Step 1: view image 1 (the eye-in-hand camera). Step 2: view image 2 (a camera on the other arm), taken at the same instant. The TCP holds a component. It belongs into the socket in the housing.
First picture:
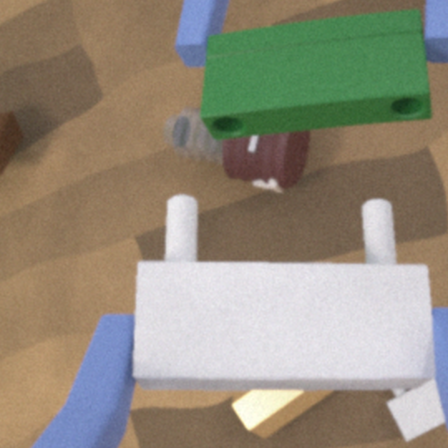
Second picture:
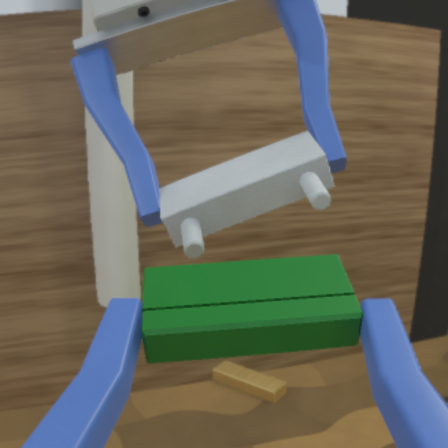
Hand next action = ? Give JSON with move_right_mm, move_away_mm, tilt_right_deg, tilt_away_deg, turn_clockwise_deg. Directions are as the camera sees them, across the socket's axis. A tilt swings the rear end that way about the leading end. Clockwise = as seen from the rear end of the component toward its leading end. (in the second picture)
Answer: {"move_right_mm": -7.2, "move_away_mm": 0.6, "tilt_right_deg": 3, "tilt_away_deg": -1, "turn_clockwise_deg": -19}

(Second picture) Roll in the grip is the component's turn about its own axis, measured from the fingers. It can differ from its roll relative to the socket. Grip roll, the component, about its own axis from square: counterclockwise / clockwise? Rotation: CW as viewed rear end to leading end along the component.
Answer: clockwise
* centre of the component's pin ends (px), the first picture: (280, 201)
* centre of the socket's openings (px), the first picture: (315, 117)
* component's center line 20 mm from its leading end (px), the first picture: (283, 293)
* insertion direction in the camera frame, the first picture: [0.04, -0.95, 0.31]
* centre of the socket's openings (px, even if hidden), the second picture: (242, 276)
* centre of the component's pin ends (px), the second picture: (258, 226)
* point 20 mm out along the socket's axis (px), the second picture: (235, 236)
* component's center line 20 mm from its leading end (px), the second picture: (247, 196)
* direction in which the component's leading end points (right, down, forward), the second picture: [0.15, 0.58, -0.80]
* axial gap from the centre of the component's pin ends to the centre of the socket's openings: 21.5 mm
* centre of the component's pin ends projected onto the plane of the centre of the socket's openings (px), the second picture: (268, 268)
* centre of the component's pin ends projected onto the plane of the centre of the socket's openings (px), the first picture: (283, 115)
